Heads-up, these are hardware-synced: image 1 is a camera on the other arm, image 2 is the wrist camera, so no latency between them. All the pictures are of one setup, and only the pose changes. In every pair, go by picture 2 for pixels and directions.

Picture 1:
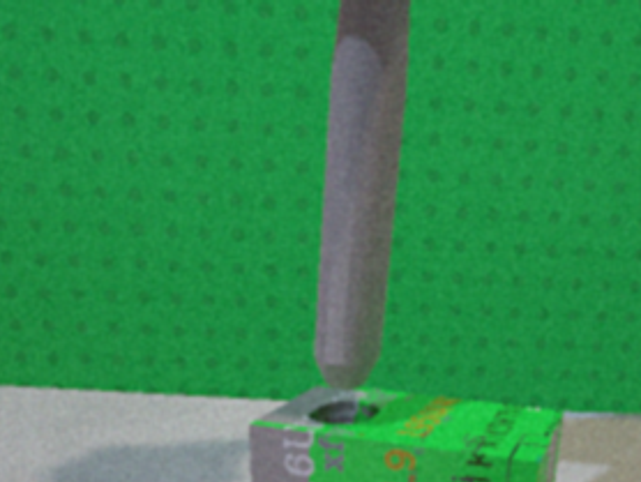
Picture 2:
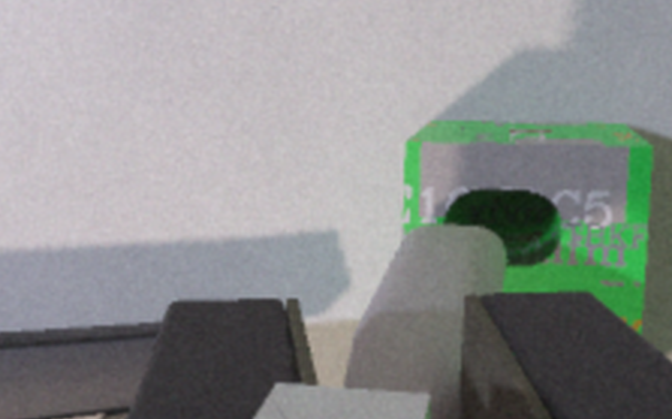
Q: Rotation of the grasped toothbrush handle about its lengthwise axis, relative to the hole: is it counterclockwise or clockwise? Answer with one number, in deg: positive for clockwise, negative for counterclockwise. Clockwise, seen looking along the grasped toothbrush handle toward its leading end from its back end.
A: 0

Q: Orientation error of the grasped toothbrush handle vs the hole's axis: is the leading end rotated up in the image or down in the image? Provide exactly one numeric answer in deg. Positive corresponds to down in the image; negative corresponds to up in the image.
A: -4

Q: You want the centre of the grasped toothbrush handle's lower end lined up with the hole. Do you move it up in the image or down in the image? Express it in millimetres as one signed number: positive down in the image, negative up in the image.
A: -2.1

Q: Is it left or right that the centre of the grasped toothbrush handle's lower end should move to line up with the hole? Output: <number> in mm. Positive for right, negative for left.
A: 5.4
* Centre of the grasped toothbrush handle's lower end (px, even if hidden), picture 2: (454, 250)
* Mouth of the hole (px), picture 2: (502, 228)
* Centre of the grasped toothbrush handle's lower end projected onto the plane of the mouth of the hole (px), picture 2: (456, 242)

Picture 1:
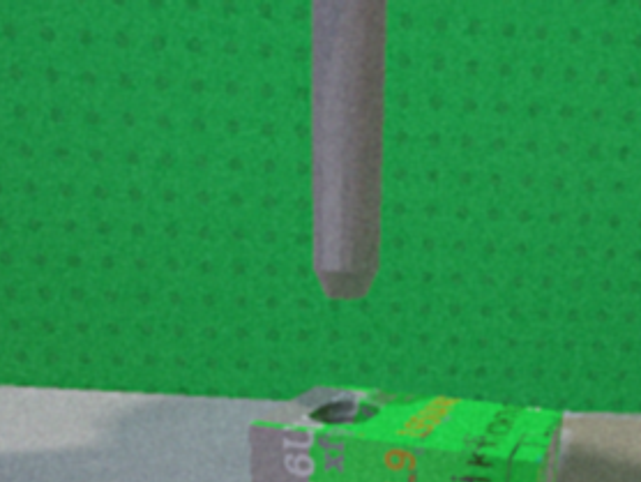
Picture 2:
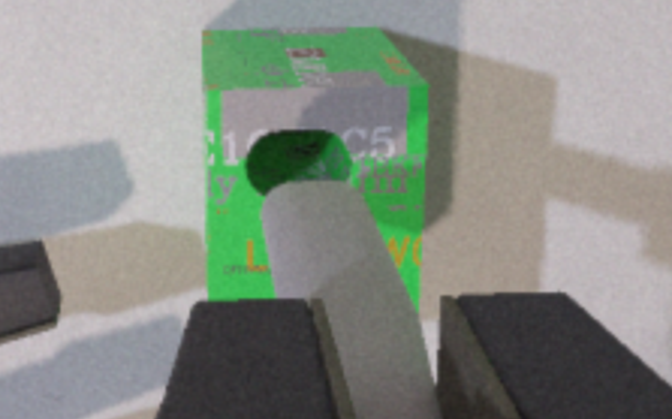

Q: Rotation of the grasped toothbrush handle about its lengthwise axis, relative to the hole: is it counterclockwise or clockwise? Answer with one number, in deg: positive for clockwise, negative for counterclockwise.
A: 0

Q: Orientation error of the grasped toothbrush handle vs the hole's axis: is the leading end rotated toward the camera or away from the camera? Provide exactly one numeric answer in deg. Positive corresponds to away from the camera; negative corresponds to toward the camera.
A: 0

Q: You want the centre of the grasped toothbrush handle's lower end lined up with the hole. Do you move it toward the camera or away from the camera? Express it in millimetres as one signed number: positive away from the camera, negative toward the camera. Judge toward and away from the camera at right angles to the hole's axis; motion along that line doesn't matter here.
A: 0.0

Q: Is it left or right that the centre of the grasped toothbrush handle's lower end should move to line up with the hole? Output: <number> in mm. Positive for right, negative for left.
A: 0.0
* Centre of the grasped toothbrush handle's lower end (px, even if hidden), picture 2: (311, 203)
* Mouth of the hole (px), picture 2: (298, 164)
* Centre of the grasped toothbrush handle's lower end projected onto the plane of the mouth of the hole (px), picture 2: (298, 164)
